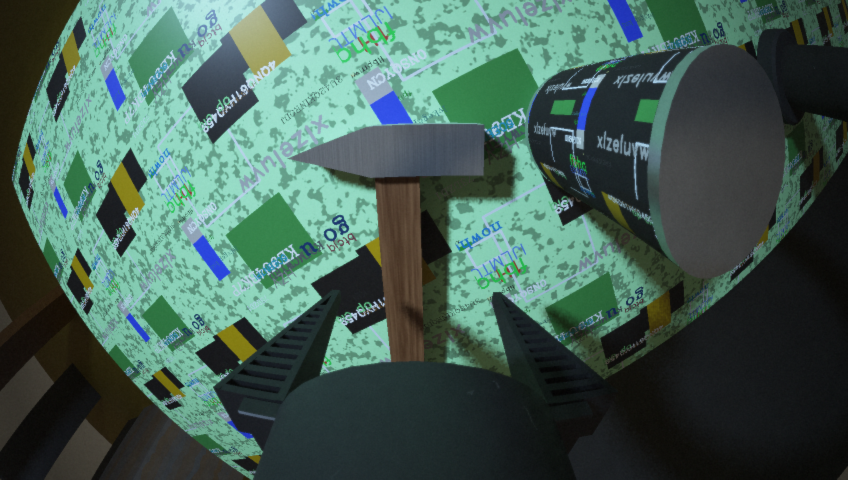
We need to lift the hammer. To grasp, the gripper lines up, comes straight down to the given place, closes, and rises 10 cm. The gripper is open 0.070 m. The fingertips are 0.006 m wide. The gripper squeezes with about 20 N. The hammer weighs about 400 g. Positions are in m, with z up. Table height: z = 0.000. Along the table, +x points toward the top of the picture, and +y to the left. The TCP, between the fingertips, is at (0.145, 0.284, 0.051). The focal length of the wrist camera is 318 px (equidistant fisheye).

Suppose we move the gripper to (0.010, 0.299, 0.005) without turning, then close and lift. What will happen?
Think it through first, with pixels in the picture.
Open fingertips: (358, 401) and (443, 403)
Their height above the table: 0.005 m
Way in: clear.
The fingers overlap it by 0.013 m from their tips.
Width at the pads: 0.021 m
Once gripped, the pads press on it head-on.
Weight: about 400 g
Center of mass: (403, 174), 0.183 m horizontally from the middle of where it's gripped
That's more twist than the pads can resist.
Answer: It swings in the fingers, since they grip too far from its center of mass.
